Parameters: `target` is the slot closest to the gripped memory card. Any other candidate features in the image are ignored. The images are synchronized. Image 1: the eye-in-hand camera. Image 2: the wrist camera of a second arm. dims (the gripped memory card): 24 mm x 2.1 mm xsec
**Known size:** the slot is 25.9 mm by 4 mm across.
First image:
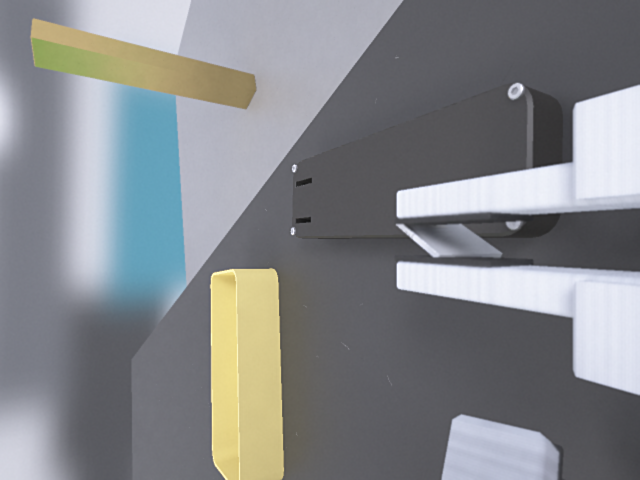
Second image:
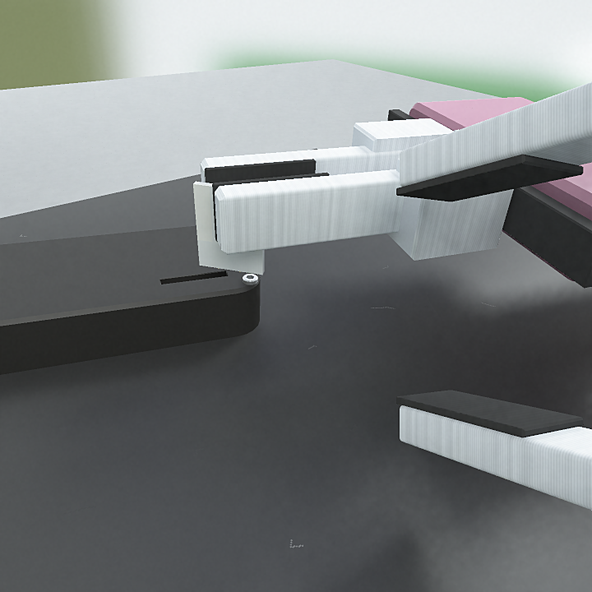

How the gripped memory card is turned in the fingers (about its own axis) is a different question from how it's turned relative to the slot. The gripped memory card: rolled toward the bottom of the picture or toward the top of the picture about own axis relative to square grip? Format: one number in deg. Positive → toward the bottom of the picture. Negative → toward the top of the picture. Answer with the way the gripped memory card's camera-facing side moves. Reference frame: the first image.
+31
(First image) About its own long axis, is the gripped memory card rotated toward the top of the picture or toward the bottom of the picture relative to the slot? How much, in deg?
down, 31 degrees
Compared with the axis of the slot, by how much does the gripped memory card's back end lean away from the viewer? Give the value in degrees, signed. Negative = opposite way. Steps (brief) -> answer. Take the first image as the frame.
If it were straight, the gripped memory card would be seen about 37° from end-on
It's seen about 39° from end-on
Its back end leans 39 - 37 = 2° away from the viewer, so its leading end points toward the viewer
Answer: +2
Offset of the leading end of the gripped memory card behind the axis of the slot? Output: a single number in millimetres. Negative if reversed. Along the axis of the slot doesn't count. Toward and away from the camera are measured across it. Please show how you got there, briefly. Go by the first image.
The first image: leading end at (477, 238), slot at (470, 204)
The second image: leading end at (231, 269), slot at (194, 277)
Let g be the gap along the axis, d the offset away from the first image's camera, and s the offset downward in the first image
s ≈ 13.5 mm
In the first image it looks -4.4 mm out along the axis: 0.63 g + 0.78 d - 0.05 s = -4.4
In the second image it looks 2.2 mm out along the axis: 0.86 g - 0.01 d - 0.51 s = 2.2
Solving: g = 10.4 mm, d = -13.2 mm
Answer: -13.2
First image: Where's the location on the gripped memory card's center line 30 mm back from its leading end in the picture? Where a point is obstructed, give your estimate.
(420, 238)
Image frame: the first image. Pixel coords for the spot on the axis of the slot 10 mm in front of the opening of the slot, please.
(454, 203)
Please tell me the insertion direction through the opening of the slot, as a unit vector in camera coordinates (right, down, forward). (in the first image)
[0.86, 0.03, 0.51]
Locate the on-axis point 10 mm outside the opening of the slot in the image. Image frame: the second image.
(192, 254)
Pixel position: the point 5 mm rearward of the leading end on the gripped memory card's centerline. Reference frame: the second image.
(231, 257)
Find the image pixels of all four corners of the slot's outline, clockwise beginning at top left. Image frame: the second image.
(160, 278), (225, 270), (228, 275), (161, 284)
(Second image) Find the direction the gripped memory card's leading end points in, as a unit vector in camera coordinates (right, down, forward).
[-0.04, 0.82, 0.57]
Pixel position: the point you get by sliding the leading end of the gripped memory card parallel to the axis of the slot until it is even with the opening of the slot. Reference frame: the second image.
(232, 293)
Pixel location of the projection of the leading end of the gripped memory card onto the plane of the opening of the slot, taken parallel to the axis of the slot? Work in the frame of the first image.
(494, 239)
